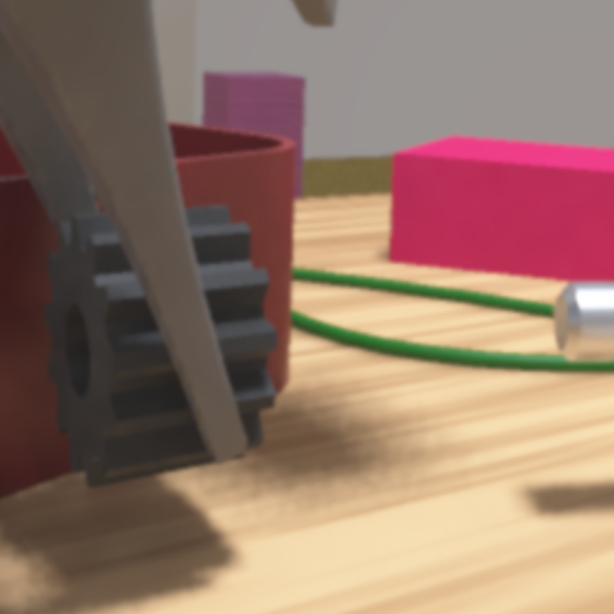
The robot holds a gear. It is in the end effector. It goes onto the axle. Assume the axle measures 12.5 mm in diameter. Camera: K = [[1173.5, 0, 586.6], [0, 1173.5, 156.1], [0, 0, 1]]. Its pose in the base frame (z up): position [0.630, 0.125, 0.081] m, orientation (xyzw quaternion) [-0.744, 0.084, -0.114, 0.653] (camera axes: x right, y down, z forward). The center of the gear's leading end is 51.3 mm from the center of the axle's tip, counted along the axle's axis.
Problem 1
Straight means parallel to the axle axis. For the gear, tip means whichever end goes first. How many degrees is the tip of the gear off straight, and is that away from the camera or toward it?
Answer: 21°, away from the camera
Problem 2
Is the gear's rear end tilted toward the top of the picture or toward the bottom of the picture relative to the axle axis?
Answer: down
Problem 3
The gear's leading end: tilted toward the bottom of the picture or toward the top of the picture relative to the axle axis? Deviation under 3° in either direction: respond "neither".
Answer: up
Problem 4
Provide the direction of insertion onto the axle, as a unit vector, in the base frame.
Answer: [1.00, 0.00, 0.00]
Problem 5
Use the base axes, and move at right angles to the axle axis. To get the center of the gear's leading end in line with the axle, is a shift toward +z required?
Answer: yes
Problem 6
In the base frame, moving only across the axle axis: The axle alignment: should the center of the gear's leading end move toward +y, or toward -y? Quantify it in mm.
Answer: 2.2 mm -y
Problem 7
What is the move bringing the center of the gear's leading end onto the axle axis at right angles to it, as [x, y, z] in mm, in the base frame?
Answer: [0.0, -2.2, 1.1]
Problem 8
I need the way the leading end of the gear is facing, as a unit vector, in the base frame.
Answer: [0.93, 0.37, 0.01]
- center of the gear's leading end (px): (227, 330)
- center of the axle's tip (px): (560, 322)
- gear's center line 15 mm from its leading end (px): (125, 344)
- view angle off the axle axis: 75°
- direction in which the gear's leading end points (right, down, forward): [0.79, -0.04, 0.61]
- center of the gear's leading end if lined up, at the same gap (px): (227, 327)
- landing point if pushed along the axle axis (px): (557, 325)
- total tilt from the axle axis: 22°
